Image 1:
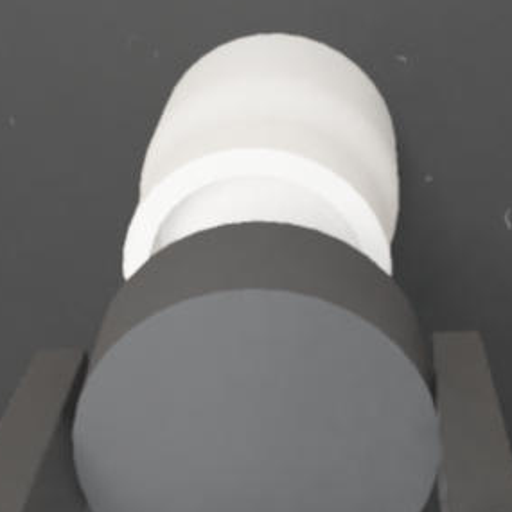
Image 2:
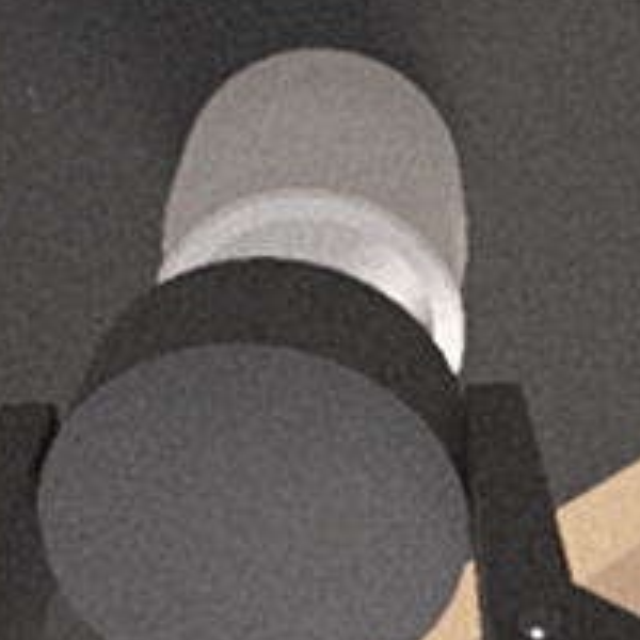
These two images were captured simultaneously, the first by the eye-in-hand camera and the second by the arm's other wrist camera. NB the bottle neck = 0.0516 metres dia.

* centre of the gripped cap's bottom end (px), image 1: [262, 370]
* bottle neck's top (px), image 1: [257, 277]
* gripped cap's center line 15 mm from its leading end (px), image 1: [260, 417]
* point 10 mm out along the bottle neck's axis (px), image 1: [253, 301]
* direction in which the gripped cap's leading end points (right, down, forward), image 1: [-0.06, -0.49, 0.87]
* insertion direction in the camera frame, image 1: [-0.02, -0.50, 0.87]
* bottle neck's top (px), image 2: [307, 338]
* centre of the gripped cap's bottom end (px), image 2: [274, 431]
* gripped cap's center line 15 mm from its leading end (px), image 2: [263, 489]
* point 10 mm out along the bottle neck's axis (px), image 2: [304, 367]
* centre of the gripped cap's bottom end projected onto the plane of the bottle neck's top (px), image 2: [287, 329]
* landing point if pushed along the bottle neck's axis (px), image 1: [274, 284]
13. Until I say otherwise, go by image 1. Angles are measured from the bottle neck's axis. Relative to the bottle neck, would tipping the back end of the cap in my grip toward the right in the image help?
No
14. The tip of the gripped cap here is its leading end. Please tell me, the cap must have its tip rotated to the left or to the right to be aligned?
To the right.
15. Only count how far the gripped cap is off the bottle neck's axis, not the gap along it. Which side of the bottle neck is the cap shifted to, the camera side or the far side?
The far side, 1.1 mm.
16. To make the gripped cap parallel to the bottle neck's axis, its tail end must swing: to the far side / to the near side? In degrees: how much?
1 deg to the far side
